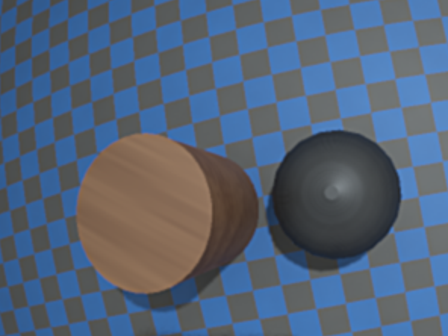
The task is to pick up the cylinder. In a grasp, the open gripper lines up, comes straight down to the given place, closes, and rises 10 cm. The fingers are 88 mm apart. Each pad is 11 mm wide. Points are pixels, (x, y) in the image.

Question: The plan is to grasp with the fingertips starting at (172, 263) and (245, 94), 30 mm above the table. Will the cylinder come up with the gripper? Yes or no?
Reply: No
